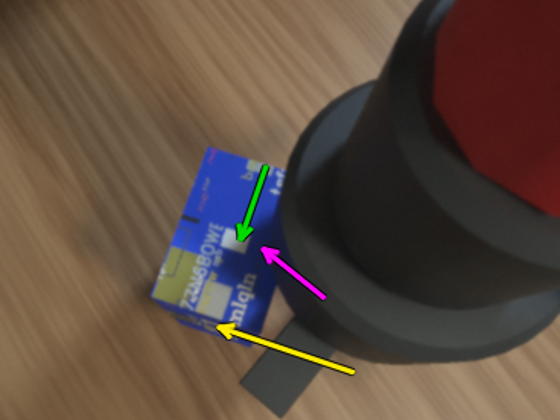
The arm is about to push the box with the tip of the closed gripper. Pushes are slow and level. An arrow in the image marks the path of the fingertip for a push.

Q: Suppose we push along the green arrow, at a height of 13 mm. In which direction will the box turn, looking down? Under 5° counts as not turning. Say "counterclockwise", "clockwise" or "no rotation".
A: no rotation
